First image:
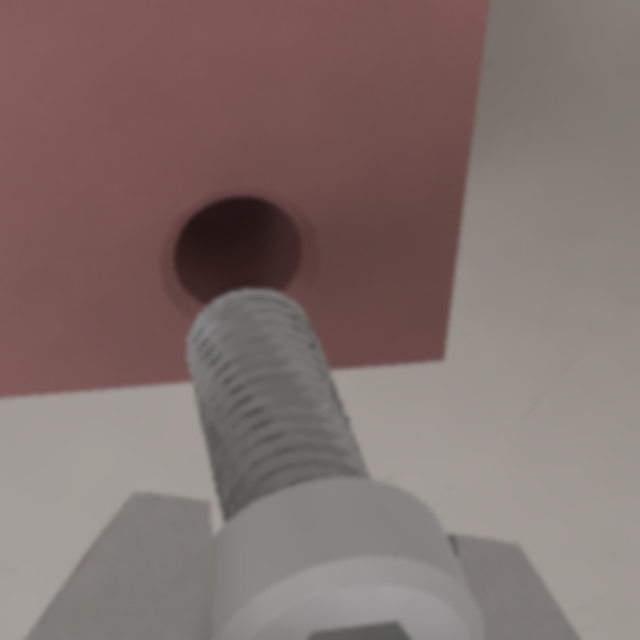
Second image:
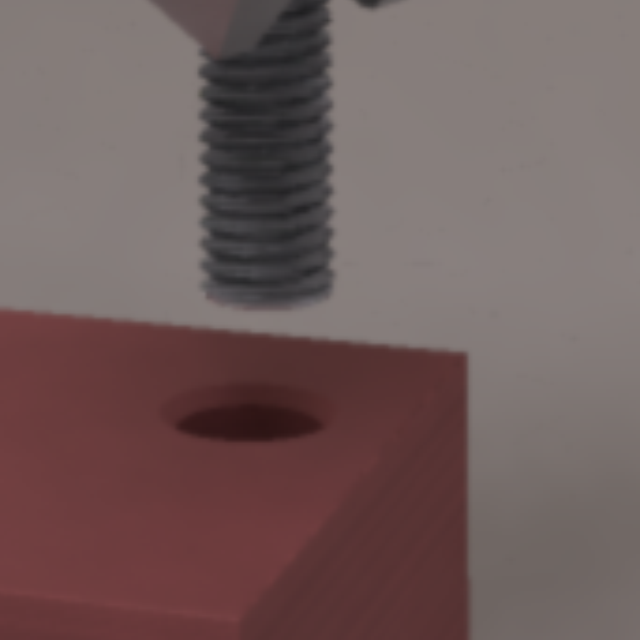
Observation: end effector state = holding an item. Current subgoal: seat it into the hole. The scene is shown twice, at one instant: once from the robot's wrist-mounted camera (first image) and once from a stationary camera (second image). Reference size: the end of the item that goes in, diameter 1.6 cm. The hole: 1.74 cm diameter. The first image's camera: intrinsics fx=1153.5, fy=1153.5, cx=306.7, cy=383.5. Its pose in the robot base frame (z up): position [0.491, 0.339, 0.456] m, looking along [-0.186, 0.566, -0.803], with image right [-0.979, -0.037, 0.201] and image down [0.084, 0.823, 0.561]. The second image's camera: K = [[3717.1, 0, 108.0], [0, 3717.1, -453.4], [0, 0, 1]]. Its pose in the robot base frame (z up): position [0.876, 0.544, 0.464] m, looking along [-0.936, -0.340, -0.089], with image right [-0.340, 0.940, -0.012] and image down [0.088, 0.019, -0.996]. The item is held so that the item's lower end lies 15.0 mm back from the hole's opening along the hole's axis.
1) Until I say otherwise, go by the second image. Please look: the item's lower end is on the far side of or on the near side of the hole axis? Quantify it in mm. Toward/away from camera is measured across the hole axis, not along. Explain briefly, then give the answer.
The second image: tip at [267, 292], hole at [249, 412]
The first image: tip at [249, 341], hole at [240, 262]
Let g be the gap along the axis, d the offset away from the second image's camera, and s the offset to the right in the second image
s ≈ 2.3 mm
In the second image it looks 13.6 mm out along the axis: 0.95 g + 0.31 d = 13.6
In the first image it looks -2.0 mm across the axis (right is positive): 1.0 d + 0.03 s = -2.0
Solving: g = 15.0 mm, d = -2.1 mm
Final answer: 2.1 mm to the near side
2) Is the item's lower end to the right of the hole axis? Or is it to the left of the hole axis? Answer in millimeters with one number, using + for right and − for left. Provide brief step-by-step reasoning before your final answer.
Tip at [267, 292], hole at [249, 412]
Gap along the axis ≈ 15.0 mm
Pushed straight in, it lands at [268, 417]
Its miss has a component of 19.3 px right
Scale that way ≈ 8.51 px/mm
Offset = 19.3 / 8.51 = 2.3 mm
Final answer: +2.3
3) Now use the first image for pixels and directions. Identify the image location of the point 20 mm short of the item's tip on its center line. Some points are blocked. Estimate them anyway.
[278, 439]
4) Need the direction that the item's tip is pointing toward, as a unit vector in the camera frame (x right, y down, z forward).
[-0.20, -0.56, 0.80]
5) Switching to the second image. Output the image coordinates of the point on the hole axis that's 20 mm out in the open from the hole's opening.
[247, 245]
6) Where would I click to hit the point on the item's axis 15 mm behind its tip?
[266, 167]
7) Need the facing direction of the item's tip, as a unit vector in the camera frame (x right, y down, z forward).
[0.01, 1.00, 0.09]
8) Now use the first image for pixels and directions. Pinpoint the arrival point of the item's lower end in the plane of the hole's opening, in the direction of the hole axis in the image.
[231, 281]
